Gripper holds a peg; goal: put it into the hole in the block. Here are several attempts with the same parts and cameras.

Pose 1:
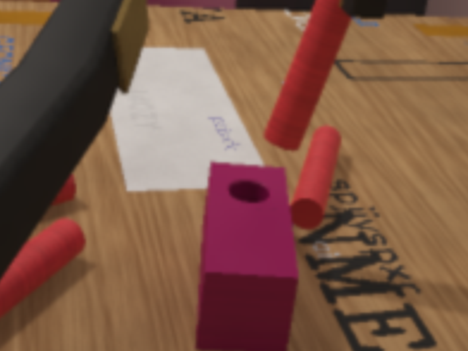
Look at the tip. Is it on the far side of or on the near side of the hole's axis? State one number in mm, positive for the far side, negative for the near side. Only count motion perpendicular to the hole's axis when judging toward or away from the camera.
+2.3
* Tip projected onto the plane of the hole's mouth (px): (274,190)

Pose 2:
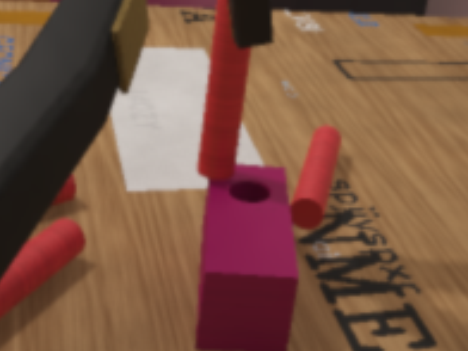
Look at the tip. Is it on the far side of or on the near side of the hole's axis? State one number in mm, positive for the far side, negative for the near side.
+6.2
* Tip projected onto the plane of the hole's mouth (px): (215,176)

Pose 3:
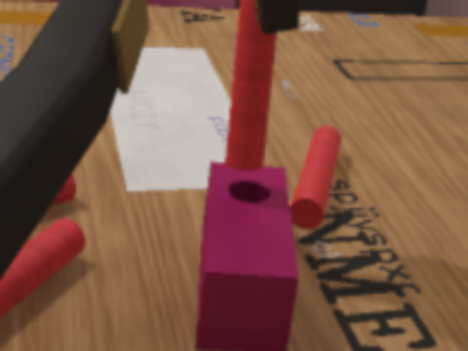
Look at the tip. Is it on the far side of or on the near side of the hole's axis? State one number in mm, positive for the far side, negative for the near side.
-0.6
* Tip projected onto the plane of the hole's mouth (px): (240,190)
